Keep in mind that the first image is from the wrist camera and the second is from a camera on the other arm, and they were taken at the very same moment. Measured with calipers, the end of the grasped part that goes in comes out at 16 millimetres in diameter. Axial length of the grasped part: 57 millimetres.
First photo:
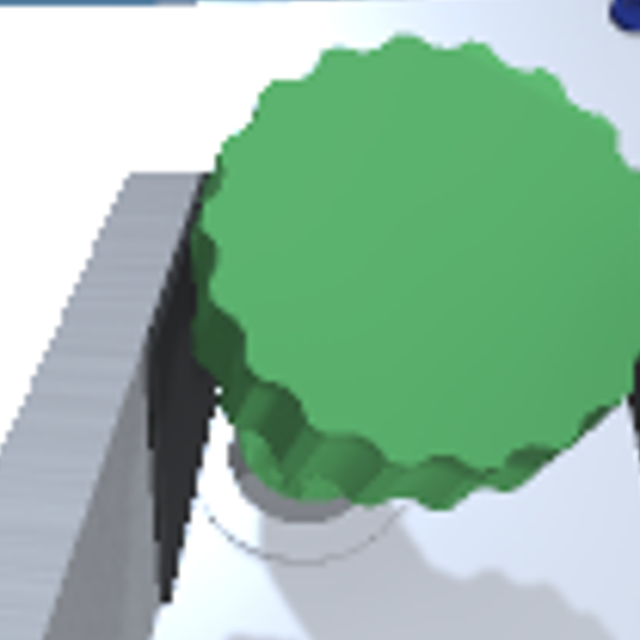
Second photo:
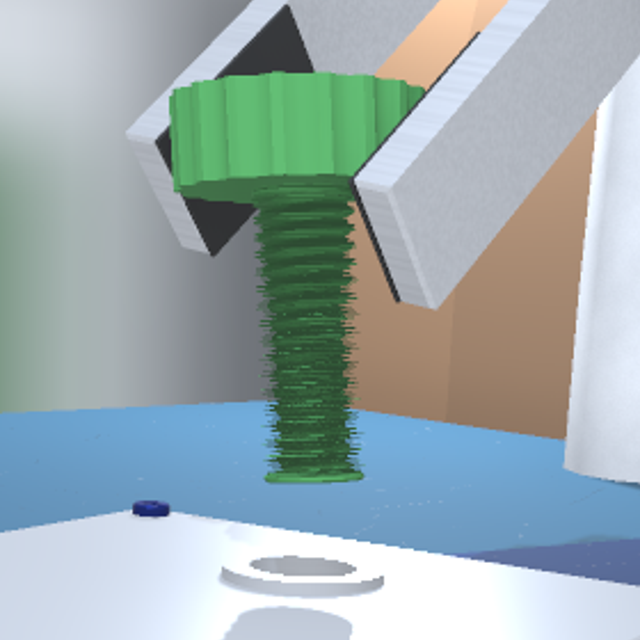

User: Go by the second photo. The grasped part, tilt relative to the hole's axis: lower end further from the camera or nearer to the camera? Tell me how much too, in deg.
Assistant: 5° nearer
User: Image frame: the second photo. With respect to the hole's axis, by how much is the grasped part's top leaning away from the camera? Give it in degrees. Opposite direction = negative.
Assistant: 5
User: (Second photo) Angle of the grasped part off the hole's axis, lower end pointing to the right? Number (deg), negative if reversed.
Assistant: 5
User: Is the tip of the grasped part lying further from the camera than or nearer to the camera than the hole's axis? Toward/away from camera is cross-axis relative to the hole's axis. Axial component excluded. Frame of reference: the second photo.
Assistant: further
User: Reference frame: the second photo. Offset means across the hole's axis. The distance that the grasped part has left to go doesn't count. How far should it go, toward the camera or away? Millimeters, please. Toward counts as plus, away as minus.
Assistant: +1.3 mm
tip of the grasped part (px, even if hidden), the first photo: (308, 436)
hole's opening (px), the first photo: (301, 456)
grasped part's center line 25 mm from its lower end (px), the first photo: (357, 366)
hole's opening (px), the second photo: (303, 566)
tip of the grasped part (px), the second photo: (314, 480)
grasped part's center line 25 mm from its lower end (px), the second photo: (308, 316)
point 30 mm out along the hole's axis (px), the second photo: (312, 371)
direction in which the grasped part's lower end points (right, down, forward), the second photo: [0.02, 0.99, 0.15]
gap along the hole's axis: 13.2 mm
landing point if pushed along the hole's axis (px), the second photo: (310, 565)
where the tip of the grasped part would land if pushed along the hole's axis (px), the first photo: (301, 469)
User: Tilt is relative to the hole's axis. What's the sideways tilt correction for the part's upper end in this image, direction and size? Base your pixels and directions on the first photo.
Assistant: Left, 7°
